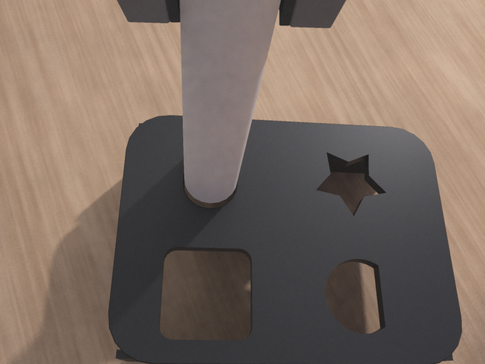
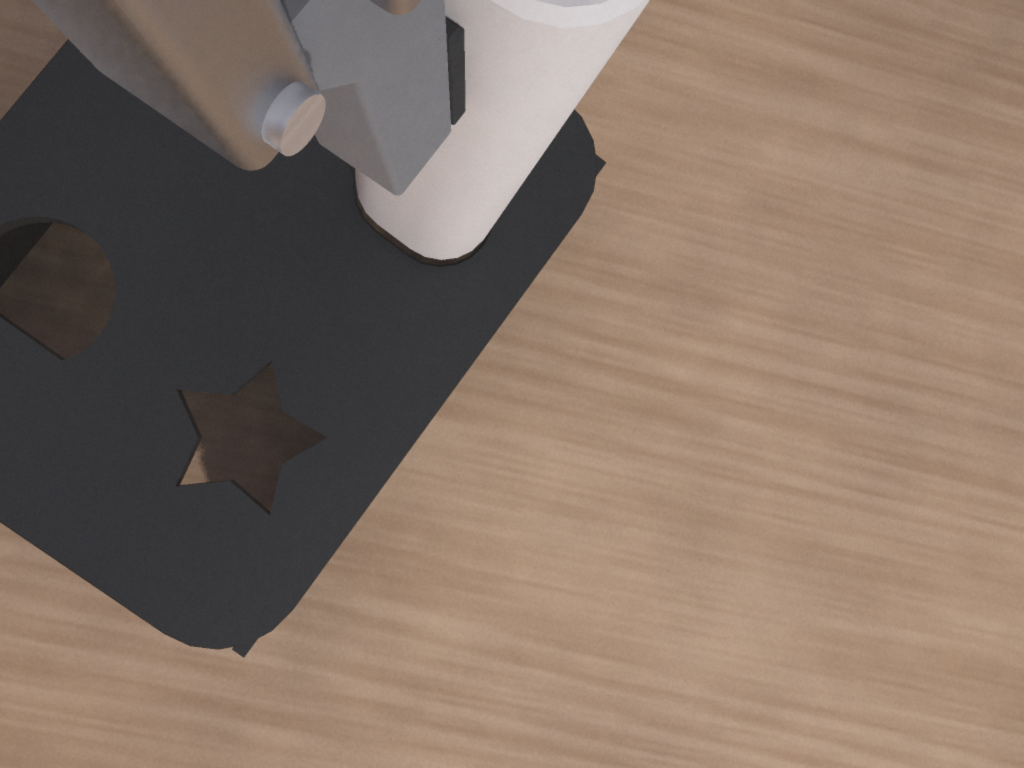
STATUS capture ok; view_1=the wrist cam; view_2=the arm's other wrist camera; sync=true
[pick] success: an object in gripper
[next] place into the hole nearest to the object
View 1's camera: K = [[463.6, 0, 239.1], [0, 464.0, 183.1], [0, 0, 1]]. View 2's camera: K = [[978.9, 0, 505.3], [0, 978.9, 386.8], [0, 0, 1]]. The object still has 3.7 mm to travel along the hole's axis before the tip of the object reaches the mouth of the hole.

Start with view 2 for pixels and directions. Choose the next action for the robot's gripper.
It's lined up and straight, so slide it straight in.
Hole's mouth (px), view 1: (210,174)
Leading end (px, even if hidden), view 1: (210,170)
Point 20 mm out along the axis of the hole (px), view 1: (212,153)
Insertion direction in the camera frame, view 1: [-0.10, 0.38, 0.92]
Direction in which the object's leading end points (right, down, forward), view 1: [-0.10, 0.39, 0.92]
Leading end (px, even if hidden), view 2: (425,196)
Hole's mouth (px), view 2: (424,200)
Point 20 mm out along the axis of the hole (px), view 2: (431,175)
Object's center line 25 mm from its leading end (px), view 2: (435,163)
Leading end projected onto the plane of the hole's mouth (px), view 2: (424,200)
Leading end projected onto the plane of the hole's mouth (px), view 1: (210,174)
